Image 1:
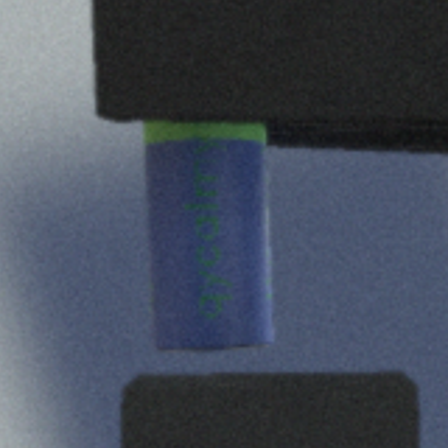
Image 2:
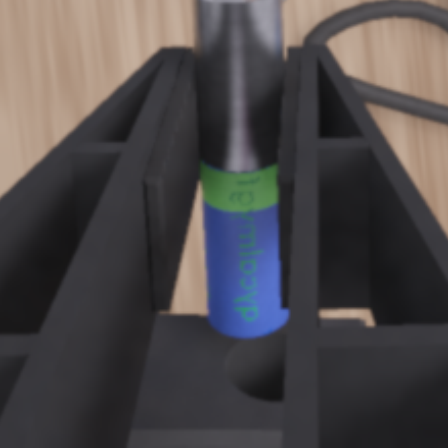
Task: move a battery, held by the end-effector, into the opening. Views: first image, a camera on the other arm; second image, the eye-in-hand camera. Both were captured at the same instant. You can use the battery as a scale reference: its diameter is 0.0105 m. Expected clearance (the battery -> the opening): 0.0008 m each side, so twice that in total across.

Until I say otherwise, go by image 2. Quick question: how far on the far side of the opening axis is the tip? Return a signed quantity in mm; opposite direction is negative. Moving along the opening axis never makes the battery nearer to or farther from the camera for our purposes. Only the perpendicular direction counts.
5.3

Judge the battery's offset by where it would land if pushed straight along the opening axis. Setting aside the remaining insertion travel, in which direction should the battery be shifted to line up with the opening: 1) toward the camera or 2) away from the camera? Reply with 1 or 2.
1

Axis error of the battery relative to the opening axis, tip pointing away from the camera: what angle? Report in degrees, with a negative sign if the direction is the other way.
-1

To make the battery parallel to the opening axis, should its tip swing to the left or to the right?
Left

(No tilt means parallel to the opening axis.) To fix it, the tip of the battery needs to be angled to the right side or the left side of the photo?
It needs to be angled to the left side.

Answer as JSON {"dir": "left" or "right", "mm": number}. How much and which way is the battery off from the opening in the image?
{"dir": "left", "mm": 3.8}
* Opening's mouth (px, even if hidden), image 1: (280, 386)
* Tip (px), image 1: (212, 348)
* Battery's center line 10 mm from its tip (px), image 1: (208, 233)
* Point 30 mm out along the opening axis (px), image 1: (279, 58)
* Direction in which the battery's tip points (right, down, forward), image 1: [0.03, 1.00, 0.04]
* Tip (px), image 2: (249, 312)
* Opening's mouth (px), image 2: (274, 365)
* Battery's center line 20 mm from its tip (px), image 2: (244, 171)
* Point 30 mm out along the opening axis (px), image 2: (300, 148)
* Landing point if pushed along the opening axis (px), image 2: (247, 333)
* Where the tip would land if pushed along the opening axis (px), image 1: (212, 385)
